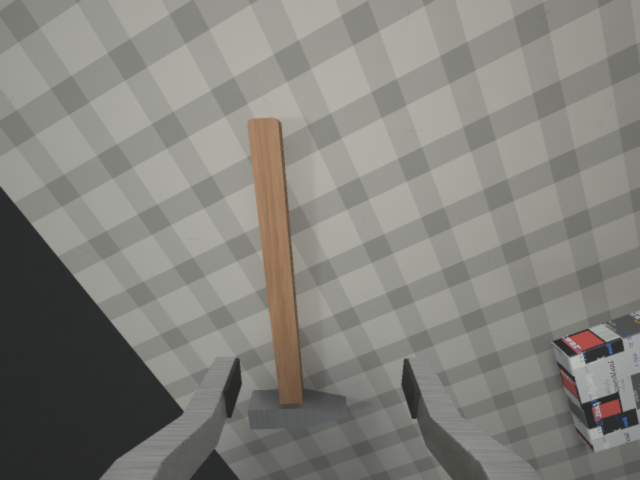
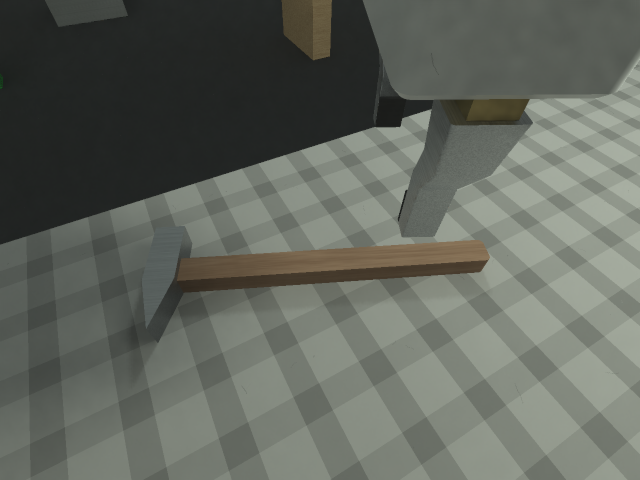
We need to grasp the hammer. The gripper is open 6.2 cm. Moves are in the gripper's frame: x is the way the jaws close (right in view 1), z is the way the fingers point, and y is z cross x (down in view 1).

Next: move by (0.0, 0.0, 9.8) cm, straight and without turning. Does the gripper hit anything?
No

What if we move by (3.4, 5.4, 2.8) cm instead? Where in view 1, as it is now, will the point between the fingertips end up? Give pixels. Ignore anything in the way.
(385, 415)

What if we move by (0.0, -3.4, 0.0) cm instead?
(321, 292)

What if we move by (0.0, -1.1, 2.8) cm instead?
(321, 307)

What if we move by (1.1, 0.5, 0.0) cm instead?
(348, 381)

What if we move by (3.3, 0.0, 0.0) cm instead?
(406, 371)

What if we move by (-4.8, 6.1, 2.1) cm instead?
(227, 436)

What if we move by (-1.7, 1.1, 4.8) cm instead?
(289, 323)

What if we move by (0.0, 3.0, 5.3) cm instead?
(321, 347)
